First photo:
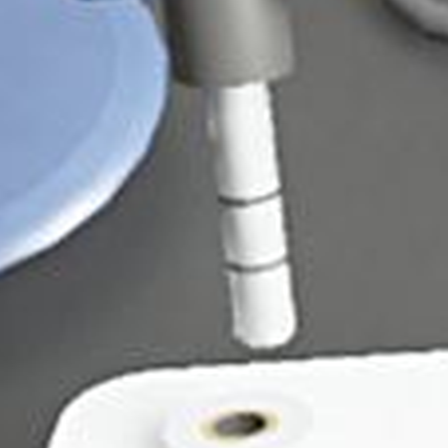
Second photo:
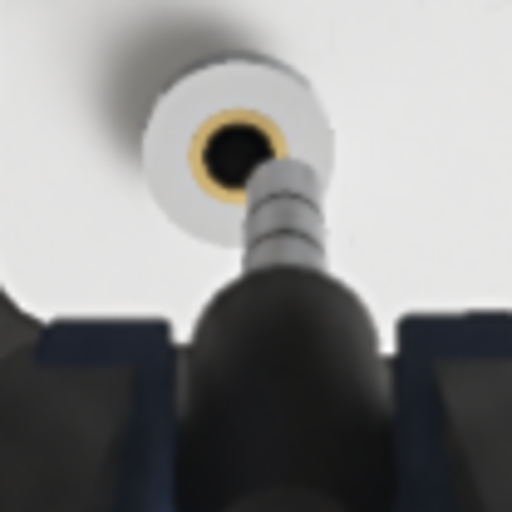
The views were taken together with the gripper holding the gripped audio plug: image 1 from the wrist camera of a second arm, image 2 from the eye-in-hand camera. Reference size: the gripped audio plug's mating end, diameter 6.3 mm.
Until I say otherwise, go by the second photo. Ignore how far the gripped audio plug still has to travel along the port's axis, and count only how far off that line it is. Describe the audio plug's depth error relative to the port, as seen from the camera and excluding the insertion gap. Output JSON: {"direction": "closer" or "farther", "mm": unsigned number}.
{"direction": "closer", "mm": 0.8}

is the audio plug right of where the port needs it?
yes
